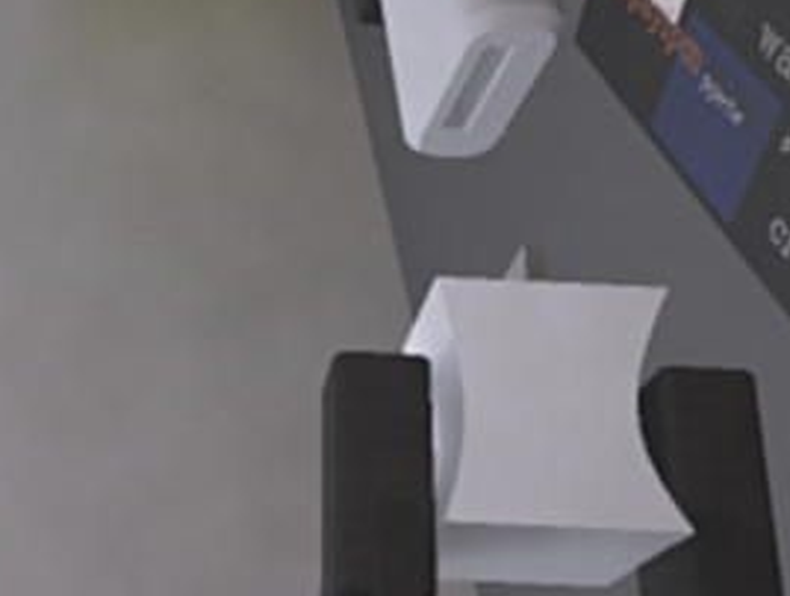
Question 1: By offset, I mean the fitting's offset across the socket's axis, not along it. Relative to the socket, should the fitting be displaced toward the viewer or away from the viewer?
Toward the viewer
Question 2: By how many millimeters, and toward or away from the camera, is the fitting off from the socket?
4.8 mm away from the camera.
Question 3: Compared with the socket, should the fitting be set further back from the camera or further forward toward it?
Further forward
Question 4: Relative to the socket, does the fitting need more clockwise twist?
Yes.
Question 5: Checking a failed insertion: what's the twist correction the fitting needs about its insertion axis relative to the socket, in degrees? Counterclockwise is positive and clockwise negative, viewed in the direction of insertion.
-6.9°
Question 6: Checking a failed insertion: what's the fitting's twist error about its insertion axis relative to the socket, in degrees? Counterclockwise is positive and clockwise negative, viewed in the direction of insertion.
6.9°
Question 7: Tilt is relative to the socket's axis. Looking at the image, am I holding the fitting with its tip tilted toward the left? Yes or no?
No
